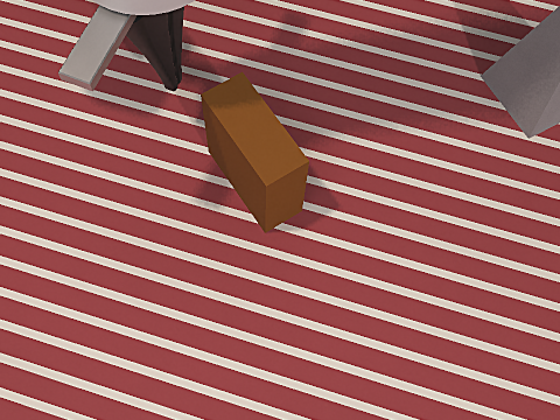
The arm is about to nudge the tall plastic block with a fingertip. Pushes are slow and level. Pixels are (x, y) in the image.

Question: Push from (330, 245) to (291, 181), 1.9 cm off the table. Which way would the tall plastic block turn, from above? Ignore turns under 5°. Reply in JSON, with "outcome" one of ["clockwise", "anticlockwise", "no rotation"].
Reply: {"outcome": "anticlockwise"}

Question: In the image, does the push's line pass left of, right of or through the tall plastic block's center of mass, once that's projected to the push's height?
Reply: Right of it

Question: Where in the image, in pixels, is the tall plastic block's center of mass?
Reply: (254, 156)

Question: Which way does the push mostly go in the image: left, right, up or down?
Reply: up
